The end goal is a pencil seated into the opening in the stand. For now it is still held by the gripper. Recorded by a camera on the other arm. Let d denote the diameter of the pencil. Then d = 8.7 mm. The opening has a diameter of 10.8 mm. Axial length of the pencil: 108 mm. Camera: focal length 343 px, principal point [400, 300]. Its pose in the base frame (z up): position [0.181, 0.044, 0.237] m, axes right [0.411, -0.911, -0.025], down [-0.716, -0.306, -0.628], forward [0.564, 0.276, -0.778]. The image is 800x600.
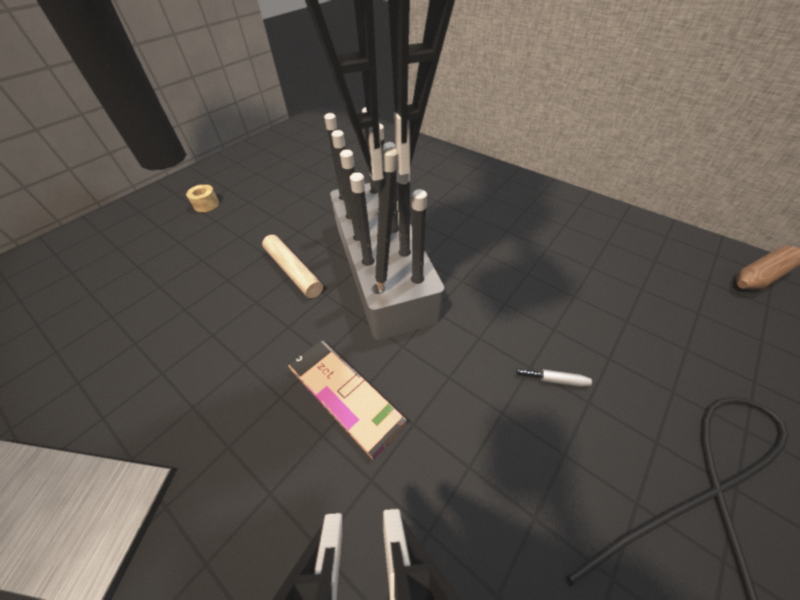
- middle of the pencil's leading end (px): [380, 292]
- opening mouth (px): [378, 288]
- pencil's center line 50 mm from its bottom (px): [383, 239]
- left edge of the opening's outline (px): [371, 289]
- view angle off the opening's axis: 41 degrees
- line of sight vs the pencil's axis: 42 degrees
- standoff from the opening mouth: 0.2 mm
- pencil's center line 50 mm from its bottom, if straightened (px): [374, 241]
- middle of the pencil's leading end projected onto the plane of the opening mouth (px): [380, 292]

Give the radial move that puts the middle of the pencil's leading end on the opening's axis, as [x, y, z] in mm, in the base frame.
[2.8, 2.7, 0.0]

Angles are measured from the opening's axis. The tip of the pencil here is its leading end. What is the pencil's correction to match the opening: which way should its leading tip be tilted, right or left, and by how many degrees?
Right, 7 degrees

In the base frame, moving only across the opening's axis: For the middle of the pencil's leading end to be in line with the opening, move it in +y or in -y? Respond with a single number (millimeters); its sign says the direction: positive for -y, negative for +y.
-2.7

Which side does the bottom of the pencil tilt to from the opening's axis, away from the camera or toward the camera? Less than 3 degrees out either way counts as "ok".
ok

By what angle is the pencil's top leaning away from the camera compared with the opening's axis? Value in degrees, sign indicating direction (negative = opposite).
1

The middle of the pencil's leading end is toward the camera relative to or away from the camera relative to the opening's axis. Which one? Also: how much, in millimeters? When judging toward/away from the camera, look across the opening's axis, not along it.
toward, 3.8 mm

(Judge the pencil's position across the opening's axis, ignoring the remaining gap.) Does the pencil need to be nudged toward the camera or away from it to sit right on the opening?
Away from it

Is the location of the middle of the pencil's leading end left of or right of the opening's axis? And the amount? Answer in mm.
right, 0.9 mm
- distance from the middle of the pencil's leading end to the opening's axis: 3.9 mm
